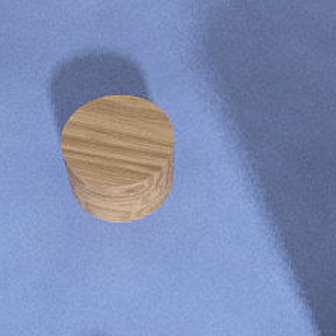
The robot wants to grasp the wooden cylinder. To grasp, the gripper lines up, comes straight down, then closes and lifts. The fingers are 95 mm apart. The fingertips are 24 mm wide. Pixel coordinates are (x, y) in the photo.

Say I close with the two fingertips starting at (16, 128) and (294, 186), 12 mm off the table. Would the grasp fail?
No
